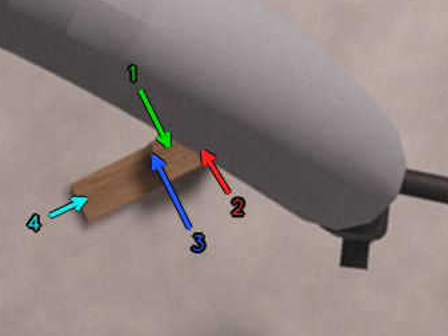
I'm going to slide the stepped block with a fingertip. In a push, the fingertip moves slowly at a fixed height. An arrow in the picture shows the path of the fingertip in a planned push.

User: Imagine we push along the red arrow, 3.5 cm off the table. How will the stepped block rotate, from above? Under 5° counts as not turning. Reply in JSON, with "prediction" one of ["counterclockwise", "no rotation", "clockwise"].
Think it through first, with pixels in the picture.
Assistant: The push goes from (228, 191) to (203, 152).
In the picture, it goes mostly up.
The center of mass is at (167, 158).
The push's line passes right of the center of mass.
Pushing up, right of the center of mass, turns it counterclockwise.
Answer: {"prediction": "counterclockwise"}
